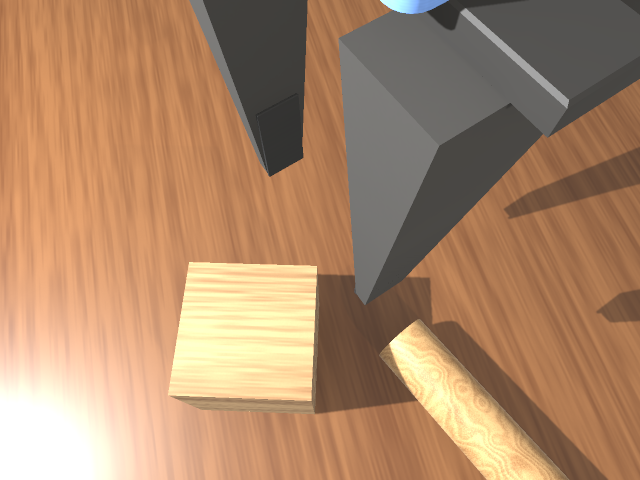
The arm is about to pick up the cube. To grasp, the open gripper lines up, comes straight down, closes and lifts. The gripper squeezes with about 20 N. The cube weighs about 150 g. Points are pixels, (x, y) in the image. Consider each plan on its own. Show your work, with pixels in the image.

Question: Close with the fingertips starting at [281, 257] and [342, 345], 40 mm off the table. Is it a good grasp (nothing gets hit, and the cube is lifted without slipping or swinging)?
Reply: Way in: clear.
The fingers overlap it by 23 mm from their tips.
They meet a corner or a slope.
That's too steep for friction to hold.
Answer: No

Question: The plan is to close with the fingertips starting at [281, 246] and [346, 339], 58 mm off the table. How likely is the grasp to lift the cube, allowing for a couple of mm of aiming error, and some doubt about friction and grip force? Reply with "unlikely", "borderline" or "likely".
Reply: Way in: clear.
The fingers overlap it by 6 mm from their tips.
They meet a corner or a slope.
That's too steep for friction to hold.
Answer: unlikely
